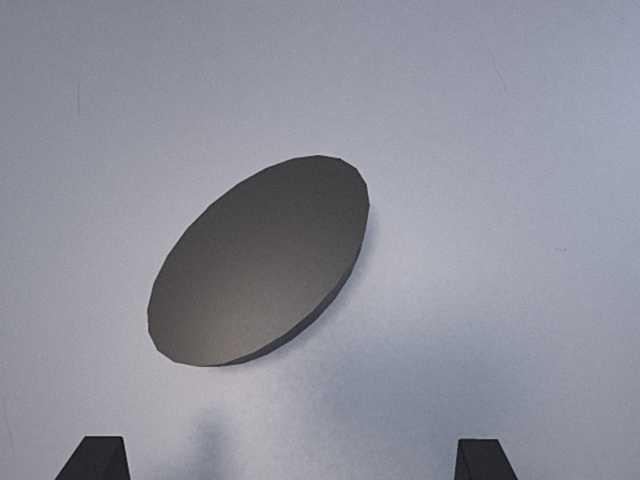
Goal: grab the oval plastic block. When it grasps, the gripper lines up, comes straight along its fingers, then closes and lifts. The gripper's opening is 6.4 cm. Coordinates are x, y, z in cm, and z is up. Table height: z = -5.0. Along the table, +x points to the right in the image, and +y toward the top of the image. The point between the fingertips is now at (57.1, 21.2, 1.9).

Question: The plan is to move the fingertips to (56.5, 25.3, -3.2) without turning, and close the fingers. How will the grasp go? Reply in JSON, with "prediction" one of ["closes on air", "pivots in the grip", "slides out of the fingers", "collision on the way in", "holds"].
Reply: {"prediction": "collision on the way in"}

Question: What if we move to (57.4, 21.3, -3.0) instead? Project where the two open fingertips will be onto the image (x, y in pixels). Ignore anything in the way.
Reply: (201, 428) and (430, 429)
